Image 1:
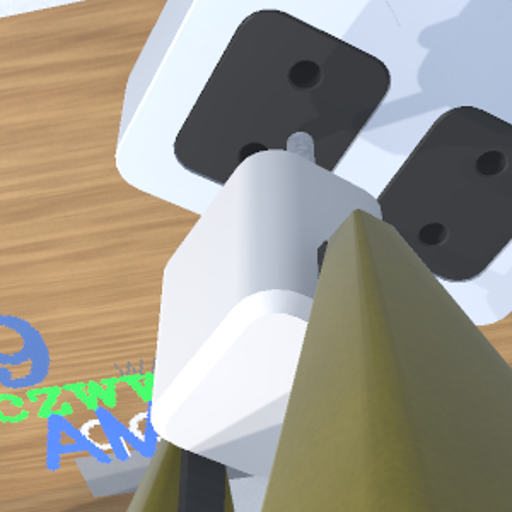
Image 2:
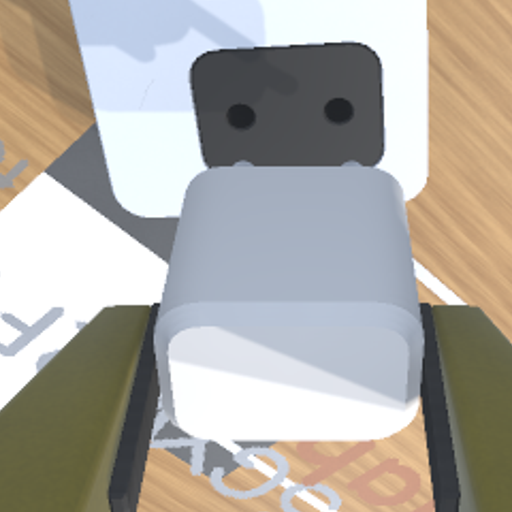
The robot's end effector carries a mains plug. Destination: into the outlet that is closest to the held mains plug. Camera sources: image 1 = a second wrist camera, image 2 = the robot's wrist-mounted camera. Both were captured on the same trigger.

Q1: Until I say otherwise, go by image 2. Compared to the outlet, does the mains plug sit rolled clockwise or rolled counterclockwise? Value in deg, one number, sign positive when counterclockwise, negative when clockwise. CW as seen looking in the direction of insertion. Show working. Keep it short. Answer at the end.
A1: Across its tip, its midline runs from [232, 169] to [363, 169]
Matched to the outlet, that would run from [232, 173] to [363, 166]
So it's rolled about 4° clockwise
=> -4
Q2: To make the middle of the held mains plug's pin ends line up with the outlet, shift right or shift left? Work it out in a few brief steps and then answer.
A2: Tip at [297, 169], outlet at [289, 114]
Gap along the axis ≈ 17.7 mm
Pushed straight in, it lands at [299, 119]
Its miss has a component of 10.6 px right
Scale that way ≈ 5.17 px/mm
Offset = 10.6 / 5.17 = 2.1 mm
=> left
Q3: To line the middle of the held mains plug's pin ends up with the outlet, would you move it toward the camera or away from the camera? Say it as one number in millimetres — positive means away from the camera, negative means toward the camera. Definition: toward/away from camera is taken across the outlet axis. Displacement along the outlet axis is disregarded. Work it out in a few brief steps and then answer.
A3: Image 2: tip at [297, 169], outlet at [289, 114]
Image 1: tip at [269, 182], outlet at [279, 117]
Let g be the gap along the axis, d the offset away from image 2's camera, and s the offset to the right in image 2
s ≈ 2.0 mm
In image 2 it looks 9.7 mm out along the axis: 0.5 g + 0.86 d - 0.01 s = 9.7
In image 1 it looks 10.6 mm out along the axis: 0.55 g - 0.5 d + 0.67 s = 10.6
Solving: g = 17.7 mm, d = 1.0 mm
=> -1.0
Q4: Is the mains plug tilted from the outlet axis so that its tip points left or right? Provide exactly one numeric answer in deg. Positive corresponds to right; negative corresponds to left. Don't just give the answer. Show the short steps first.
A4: Tip at [297, 169]
30 mm back along its center line: [293, 283]
If it were straight, that would be at [293, 283]
The difference has a component of 0.0 px left
At about 6.78 px/mm, that's 0.0 / 6.78 = 0.0 mm
Its tail end leans asin(0.0 / 30) = 0° that way
=> 0
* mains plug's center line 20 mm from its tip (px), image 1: [269, 259]
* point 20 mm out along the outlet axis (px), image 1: [281, 184]
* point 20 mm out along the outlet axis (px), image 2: [285, 172]
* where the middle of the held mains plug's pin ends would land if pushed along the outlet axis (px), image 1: [268, 122]
